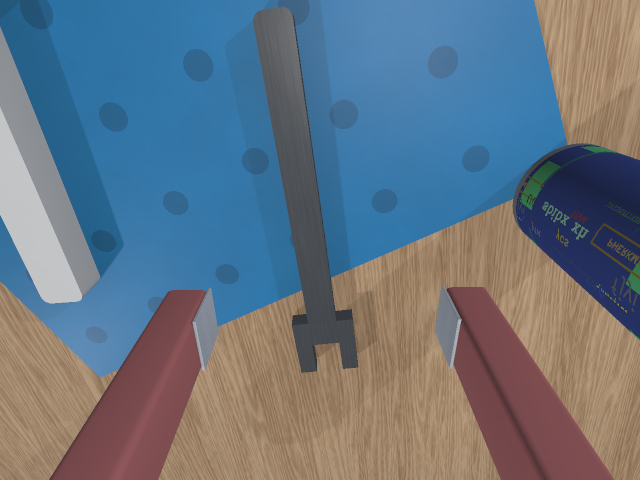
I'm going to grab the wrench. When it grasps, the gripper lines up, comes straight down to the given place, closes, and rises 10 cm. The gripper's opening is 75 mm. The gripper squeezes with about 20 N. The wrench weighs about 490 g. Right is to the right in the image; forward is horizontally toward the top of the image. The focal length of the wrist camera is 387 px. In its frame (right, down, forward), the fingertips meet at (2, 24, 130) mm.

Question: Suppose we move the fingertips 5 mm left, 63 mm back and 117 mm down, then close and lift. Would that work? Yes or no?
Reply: Yes
